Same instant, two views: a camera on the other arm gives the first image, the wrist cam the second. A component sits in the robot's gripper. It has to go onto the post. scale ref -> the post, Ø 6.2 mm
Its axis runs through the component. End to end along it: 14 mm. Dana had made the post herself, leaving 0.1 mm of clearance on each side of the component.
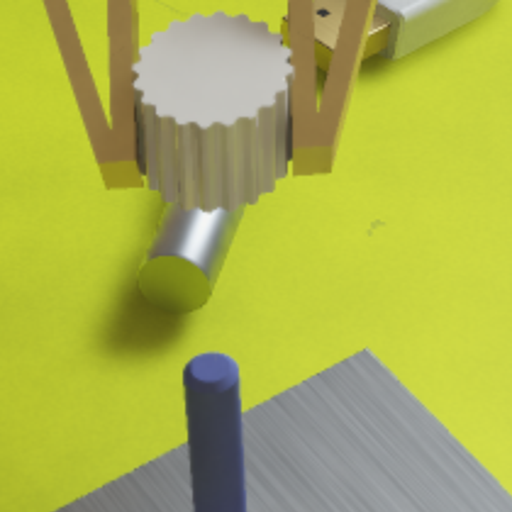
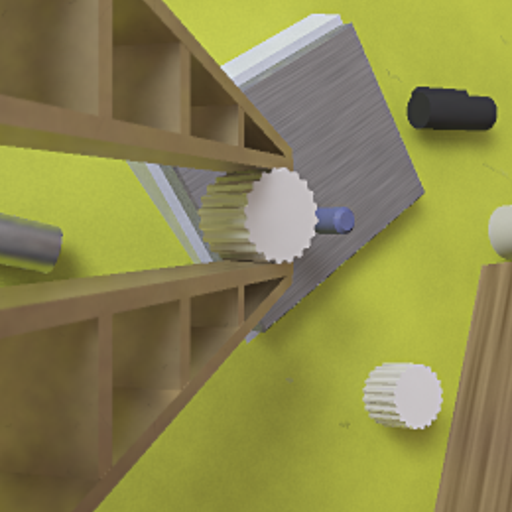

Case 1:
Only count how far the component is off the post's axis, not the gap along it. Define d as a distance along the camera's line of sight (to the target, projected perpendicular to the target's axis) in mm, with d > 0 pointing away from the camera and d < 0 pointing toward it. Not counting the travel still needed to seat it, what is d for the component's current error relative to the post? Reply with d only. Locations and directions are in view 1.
30.9

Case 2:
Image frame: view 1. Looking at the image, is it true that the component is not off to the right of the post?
No

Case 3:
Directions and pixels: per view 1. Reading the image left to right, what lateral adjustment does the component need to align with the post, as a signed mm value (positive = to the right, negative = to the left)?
-2.1 mm

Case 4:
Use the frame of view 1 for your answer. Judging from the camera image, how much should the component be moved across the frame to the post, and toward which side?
2.1 mm toward the left

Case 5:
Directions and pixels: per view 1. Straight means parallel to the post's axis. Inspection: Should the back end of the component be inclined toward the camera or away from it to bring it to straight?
The back end should be inclined 4° away from the camera.

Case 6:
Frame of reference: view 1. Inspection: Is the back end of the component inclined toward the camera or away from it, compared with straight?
The back end is inclined 4° toward the camera.

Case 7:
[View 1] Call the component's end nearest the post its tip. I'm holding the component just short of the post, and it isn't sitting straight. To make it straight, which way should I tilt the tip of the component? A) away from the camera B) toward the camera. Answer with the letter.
B
